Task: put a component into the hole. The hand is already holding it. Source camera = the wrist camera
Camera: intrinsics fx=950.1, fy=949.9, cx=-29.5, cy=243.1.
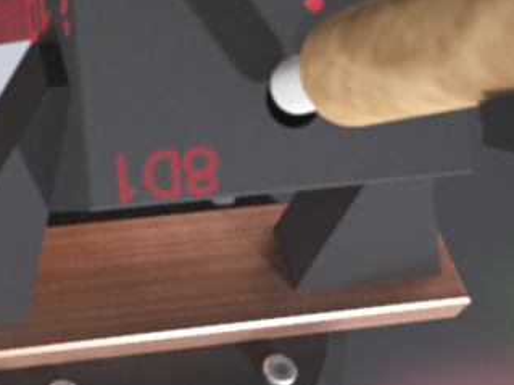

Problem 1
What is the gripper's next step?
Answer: Move the component 1 mm toward the bottom of the picture and 1 mm further from the camera. Then guide it straight in.
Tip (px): [296, 85]
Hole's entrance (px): [294, 98]
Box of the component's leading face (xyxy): [270, 57, 322, 113]
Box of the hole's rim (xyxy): [265, 69, 322, 128]
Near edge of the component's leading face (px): [270, 92]
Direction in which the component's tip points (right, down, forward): [-0.12, -0.03, 0.99]
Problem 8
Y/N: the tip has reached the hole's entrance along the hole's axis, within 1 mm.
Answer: No
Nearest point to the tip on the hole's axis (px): [307, 95]
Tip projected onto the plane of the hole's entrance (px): [283, 89]
